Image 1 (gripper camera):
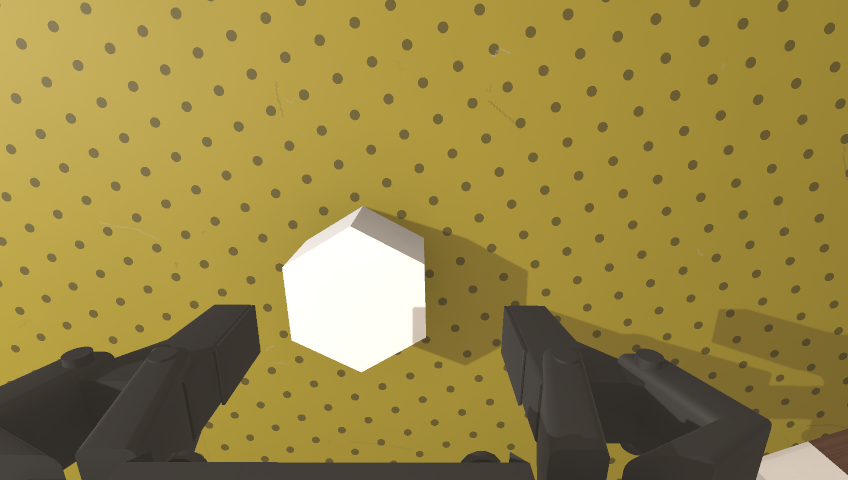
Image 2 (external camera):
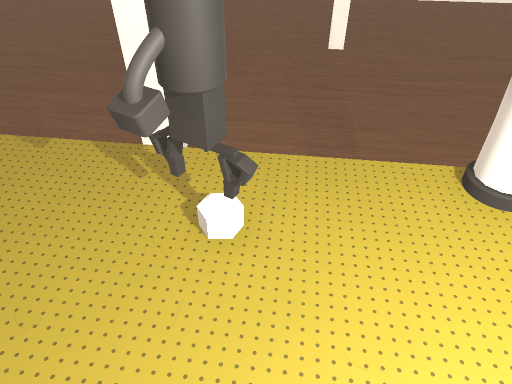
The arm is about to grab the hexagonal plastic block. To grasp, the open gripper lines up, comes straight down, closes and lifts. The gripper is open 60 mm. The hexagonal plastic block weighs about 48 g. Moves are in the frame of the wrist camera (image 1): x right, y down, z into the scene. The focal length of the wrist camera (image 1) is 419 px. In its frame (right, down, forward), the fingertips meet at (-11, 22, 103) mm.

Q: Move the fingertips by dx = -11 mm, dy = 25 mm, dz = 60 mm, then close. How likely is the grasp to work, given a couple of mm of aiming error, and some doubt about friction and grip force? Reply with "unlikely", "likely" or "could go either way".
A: unlikely

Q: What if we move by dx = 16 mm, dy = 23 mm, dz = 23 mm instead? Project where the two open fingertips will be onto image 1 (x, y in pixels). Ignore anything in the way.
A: (342, 389) and (542, 389)

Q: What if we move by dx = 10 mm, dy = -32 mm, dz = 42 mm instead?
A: (334, 210) and (507, 211)
